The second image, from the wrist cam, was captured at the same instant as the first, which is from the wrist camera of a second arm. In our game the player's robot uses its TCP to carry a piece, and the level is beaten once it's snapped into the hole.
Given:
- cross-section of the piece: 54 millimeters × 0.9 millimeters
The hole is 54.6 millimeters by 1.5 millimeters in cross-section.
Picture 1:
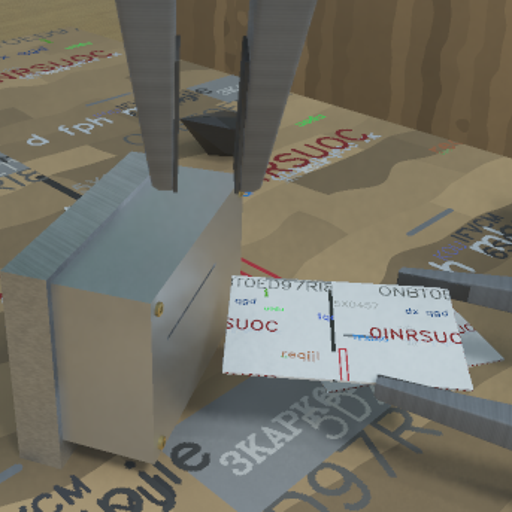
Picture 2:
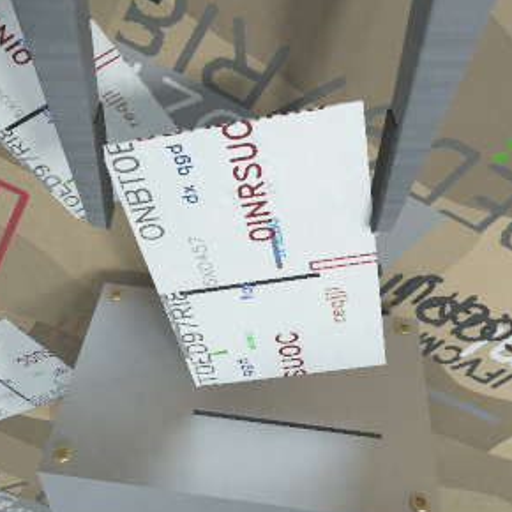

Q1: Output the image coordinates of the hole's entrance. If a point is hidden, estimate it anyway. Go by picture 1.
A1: [193, 298]

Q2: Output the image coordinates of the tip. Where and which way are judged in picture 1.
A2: [227, 320]

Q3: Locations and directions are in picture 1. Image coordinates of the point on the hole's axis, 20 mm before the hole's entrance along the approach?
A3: [243, 308]

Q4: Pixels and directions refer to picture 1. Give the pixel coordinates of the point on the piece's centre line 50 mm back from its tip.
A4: [360, 329]

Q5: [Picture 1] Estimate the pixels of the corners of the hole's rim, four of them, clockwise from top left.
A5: [214, 263], [214, 266], [168, 339], [168, 335]

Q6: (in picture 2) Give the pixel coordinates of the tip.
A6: [289, 374]

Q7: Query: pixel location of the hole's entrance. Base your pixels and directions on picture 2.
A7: [286, 423]

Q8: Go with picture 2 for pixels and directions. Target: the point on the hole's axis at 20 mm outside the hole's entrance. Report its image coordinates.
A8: [292, 385]

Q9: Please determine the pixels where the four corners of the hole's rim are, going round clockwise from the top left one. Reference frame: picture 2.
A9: [196, 409], [378, 433], [379, 438], [195, 414]

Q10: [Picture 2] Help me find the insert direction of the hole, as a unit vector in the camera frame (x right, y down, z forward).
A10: [-0.02, 0.75, 0.66]

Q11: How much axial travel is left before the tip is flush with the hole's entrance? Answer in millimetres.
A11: 13.6 mm

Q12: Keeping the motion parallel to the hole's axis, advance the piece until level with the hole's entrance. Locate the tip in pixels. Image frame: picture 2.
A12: [285, 400]

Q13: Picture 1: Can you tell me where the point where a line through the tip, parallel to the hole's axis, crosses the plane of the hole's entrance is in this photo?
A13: [193, 314]

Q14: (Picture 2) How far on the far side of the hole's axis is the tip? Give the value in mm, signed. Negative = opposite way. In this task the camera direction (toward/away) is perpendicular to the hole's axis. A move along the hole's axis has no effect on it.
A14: 7.4

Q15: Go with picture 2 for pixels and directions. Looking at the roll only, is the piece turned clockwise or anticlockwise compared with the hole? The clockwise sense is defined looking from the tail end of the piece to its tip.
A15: anticlockwise

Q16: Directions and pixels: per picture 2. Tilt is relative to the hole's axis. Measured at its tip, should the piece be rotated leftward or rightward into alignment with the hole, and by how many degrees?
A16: Leftward, 13°

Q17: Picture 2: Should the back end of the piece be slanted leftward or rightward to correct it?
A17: It should be slanted rightward.
